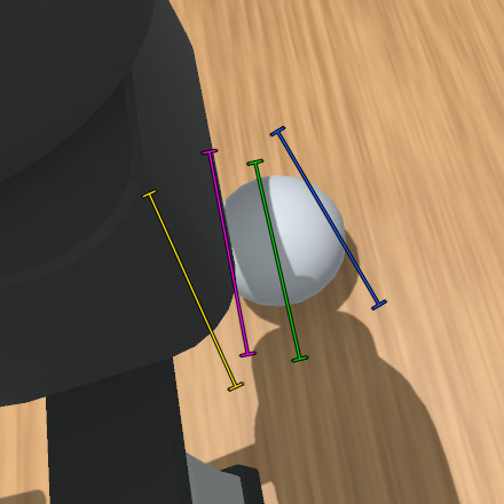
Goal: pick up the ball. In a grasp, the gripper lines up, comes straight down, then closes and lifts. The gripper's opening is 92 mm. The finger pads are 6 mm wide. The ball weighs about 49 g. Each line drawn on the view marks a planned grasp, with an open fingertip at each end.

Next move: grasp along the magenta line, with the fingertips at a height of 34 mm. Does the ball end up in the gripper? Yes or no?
No
